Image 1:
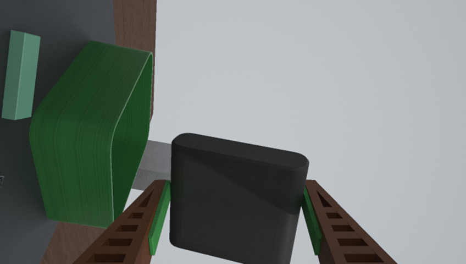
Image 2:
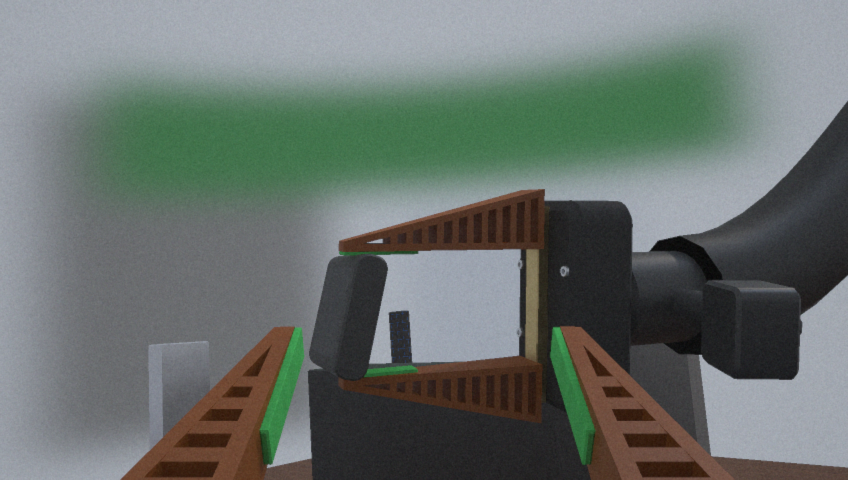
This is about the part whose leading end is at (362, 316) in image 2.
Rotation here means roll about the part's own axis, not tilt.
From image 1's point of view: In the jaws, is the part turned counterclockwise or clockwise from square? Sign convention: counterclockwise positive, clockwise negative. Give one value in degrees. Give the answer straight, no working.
-14
